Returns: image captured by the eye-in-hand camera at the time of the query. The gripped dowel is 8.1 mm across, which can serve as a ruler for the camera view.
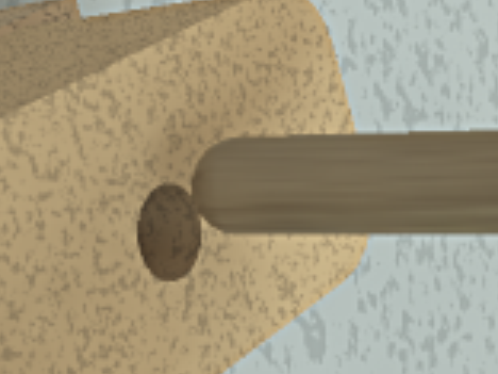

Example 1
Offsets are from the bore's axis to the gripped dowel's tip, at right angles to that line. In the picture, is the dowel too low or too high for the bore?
It's too high in the picture.
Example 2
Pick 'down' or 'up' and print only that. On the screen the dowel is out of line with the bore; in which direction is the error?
up
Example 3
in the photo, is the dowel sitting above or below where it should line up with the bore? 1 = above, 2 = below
1
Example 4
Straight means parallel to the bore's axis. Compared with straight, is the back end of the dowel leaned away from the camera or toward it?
Away from the camera
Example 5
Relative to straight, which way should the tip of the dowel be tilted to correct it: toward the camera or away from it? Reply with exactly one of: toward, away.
away
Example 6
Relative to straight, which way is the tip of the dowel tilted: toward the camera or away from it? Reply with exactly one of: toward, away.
toward
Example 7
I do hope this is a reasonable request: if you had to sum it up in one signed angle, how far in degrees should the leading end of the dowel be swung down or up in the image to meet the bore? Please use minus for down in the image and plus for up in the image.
-3°
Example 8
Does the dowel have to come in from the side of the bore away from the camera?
No
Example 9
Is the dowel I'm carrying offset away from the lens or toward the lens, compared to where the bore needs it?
It's offset toward the lens.
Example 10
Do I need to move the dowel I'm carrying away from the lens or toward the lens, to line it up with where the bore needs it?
I need to move it away from the lens.
